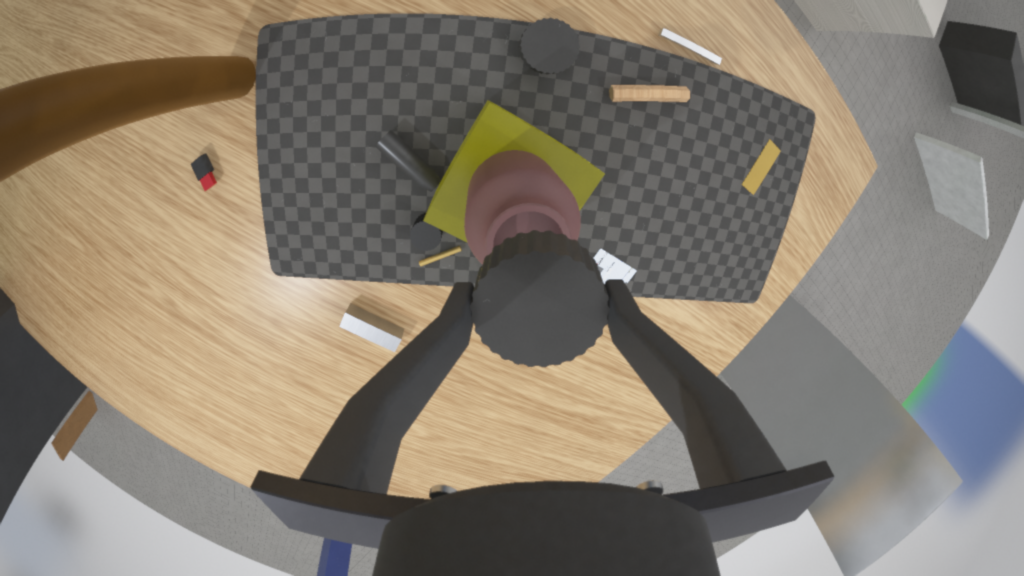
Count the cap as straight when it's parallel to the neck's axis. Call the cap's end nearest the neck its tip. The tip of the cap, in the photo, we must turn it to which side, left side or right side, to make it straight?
left
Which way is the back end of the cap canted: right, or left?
It's canted left.
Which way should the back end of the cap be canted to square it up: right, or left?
It should be canted right.
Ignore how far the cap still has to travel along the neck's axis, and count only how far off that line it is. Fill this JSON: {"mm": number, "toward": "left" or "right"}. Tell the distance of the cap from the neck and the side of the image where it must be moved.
{"mm": 1.2, "toward": "right"}
